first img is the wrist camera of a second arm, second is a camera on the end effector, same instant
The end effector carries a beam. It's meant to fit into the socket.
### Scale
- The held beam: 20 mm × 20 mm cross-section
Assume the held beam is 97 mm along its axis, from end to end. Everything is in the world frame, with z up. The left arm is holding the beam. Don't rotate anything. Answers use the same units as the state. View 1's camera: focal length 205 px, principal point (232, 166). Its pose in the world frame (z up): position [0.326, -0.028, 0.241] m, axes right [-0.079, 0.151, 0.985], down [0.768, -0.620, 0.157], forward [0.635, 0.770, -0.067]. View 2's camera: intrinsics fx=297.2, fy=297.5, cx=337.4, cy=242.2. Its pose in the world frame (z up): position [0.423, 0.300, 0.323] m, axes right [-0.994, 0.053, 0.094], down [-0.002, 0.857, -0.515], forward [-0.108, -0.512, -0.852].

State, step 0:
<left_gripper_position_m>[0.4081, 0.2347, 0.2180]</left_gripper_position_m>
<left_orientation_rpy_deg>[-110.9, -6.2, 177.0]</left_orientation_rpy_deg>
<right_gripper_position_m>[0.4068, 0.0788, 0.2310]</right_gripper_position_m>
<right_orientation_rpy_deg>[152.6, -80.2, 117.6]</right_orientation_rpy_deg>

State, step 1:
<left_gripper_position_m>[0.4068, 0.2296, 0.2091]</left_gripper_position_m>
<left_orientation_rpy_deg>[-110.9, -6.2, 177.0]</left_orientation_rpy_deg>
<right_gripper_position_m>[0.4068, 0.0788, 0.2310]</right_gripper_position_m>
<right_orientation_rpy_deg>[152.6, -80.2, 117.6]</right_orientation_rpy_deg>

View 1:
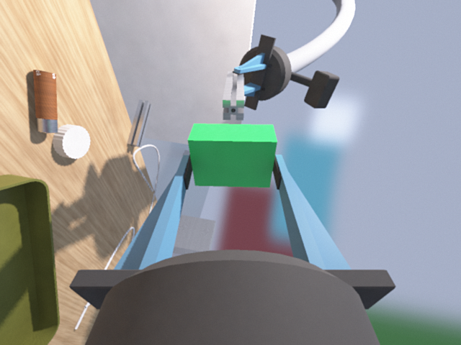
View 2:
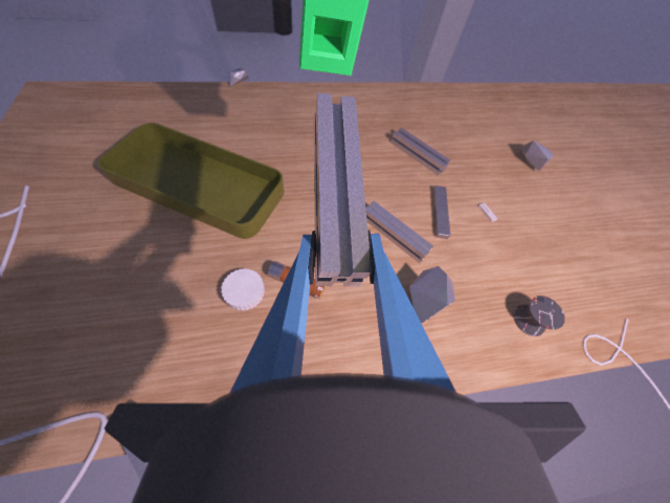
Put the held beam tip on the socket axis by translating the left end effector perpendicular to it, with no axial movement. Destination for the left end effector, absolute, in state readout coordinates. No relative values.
[0.4069, 0.2296, 0.2092]
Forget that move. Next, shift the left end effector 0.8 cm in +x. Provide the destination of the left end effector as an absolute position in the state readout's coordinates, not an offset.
[0.4148, 0.2296, 0.2091]
